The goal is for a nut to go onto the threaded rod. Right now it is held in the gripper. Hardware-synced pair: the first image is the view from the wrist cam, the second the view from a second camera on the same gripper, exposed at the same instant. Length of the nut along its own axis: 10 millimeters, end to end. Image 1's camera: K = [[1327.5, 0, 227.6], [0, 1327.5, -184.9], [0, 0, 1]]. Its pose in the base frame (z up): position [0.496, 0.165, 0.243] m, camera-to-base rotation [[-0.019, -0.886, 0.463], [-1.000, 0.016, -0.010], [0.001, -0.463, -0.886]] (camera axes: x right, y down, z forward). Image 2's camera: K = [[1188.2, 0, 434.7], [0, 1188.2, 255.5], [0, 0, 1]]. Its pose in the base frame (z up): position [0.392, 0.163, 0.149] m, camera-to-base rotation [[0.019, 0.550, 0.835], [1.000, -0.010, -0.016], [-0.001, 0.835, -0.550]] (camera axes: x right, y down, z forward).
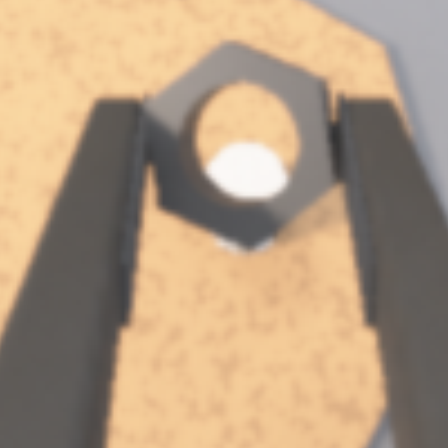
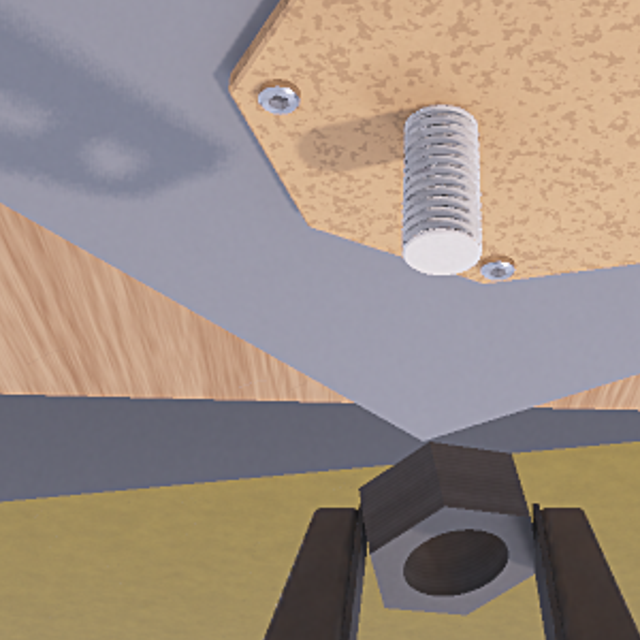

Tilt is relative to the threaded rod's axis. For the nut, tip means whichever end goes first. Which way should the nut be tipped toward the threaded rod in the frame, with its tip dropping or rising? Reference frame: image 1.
dropping

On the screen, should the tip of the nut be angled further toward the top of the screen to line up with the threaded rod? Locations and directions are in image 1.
No

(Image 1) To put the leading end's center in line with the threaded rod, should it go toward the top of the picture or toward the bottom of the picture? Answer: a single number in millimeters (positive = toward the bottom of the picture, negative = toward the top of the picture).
-3.4

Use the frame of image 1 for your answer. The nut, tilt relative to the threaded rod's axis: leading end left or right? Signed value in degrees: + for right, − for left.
10

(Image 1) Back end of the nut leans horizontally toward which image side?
Left

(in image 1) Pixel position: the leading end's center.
(252, 139)

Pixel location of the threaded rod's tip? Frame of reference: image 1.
(246, 183)

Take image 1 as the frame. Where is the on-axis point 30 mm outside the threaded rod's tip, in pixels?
(249, 129)

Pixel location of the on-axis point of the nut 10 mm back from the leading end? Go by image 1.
(237, 144)

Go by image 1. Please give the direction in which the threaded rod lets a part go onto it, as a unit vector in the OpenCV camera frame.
[0.00, 0.46, 0.89]

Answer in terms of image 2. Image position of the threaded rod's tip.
(441, 255)

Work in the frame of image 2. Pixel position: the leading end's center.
(440, 497)

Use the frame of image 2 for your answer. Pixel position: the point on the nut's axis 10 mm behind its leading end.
(455, 562)

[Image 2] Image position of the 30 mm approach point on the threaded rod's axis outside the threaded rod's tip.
(442, 444)

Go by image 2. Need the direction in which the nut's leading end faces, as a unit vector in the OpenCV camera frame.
[-0.18, -0.63, 0.76]

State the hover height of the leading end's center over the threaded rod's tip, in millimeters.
38.6 mm

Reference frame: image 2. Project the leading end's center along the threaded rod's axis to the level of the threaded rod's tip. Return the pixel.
(440, 242)

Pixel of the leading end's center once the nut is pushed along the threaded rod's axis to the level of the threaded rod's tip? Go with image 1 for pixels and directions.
(248, 207)

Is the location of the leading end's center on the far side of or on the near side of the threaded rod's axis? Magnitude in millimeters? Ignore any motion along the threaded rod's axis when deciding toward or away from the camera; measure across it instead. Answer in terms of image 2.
near side, 3.4 mm

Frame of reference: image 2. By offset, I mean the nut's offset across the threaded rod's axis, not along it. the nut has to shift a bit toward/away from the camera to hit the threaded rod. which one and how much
away, 3.4 mm
